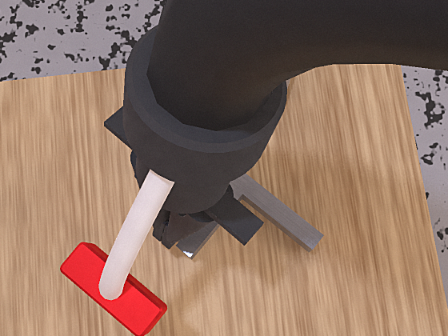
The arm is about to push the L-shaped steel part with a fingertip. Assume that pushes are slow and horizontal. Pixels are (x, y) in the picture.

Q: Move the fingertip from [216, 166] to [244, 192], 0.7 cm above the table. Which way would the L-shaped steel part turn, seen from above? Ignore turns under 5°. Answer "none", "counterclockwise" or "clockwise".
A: clockwise
